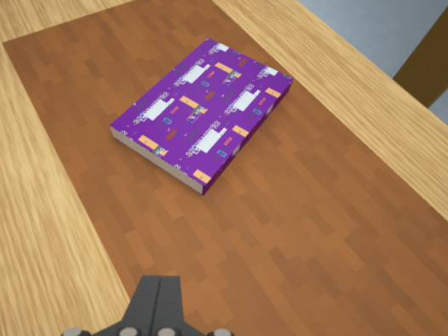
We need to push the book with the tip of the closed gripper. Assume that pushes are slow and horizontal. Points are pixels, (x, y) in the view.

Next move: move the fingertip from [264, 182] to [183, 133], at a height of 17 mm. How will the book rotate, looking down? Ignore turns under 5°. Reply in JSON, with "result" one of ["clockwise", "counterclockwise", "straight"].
{"result": "clockwise"}
